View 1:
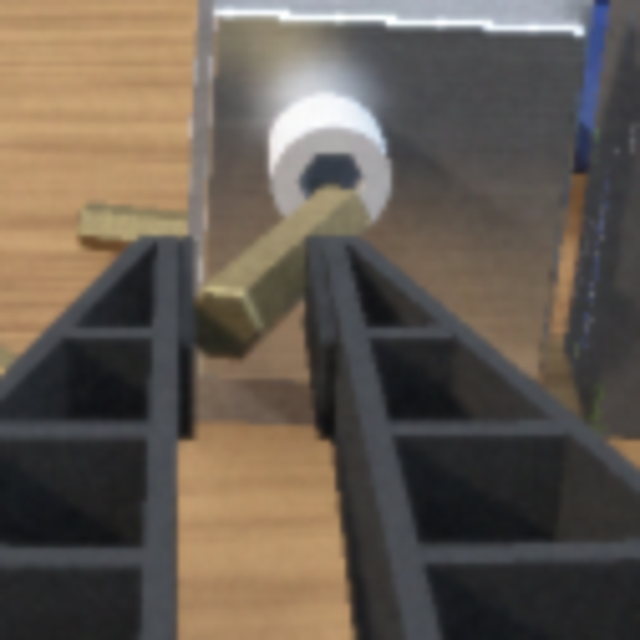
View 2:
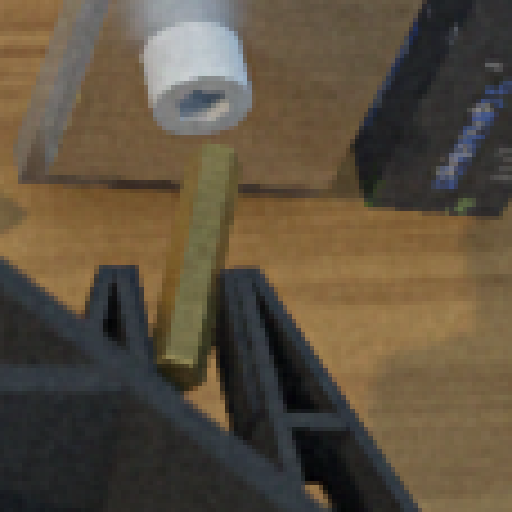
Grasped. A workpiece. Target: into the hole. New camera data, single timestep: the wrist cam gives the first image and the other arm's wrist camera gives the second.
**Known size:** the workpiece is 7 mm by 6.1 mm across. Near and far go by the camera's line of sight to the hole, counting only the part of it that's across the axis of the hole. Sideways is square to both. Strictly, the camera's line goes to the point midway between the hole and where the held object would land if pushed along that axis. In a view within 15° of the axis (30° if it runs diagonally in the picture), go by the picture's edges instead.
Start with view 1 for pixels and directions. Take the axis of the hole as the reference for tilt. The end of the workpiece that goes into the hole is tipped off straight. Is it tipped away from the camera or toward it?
away
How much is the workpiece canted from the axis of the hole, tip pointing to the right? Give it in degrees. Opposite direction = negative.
15.8
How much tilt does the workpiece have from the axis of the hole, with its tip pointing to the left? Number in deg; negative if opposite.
-15.8
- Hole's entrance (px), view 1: x=331, y=182
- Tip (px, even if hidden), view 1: x=339, y=216
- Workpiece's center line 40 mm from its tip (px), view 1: x=225, y=321
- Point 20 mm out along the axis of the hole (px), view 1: x=346, y=262
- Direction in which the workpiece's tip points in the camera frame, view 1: [0.28, -0.23, 0.93]
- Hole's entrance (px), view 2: x=202, y=106
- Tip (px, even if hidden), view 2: x=214, y=159
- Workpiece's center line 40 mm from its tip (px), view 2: x=175, y=371
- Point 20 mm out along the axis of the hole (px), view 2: x=228, y=228
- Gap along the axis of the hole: 8.9 mm
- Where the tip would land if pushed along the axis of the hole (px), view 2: x=203, y=106
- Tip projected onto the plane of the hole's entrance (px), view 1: x=333, y=182
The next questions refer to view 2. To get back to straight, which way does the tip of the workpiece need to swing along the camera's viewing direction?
Toward the camera
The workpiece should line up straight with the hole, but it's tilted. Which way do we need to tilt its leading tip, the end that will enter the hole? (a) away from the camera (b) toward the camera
b
